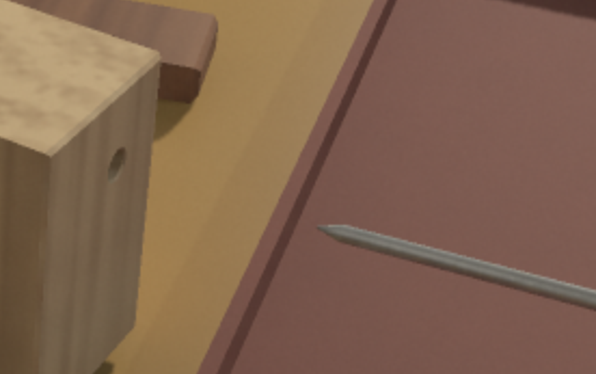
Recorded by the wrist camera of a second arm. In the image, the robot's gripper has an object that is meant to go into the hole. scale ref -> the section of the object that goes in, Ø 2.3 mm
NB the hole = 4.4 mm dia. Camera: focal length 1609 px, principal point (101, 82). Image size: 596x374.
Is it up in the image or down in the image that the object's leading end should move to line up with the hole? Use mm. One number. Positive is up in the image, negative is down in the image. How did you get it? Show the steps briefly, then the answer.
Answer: Leading end at (317, 227), hole at (117, 165)
Gap along the axis ≈ 27.4 mm
Pushed straight in, it lands at (125, 155)
Its miss has a component of 11.7 px up in the image
Scale that way ≈ 7.65 px/mm
Offset = 11.7 / 7.65 = 1.5 mm
=> -1.5
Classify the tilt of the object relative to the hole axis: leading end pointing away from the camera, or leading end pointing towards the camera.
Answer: away
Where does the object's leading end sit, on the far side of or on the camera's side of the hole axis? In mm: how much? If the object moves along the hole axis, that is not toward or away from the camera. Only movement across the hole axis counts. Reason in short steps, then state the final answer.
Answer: Leading end at (317, 227), hole at (117, 165)
Gap along the axis ≈ 27.4 mm
Pushed straight in, it lands at (125, 155)
Its miss has a component of 4.7 px away from the camera
Scale that way ≈ 2.81 px/mm
Offset = 4.7 / 2.81 = 1.7 mm
=> far side, 1.7 mm
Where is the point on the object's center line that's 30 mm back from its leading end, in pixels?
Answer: (549, 288)
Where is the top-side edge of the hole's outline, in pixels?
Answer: (122, 149)
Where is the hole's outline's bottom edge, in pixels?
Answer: (111, 181)
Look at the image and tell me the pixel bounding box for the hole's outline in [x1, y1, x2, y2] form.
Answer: [108, 149, 125, 181]
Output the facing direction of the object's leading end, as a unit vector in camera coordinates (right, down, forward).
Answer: [-0.81, -0.18, 0.56]
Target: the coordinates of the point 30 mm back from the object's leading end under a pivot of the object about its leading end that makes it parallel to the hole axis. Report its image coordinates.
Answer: (552, 314)
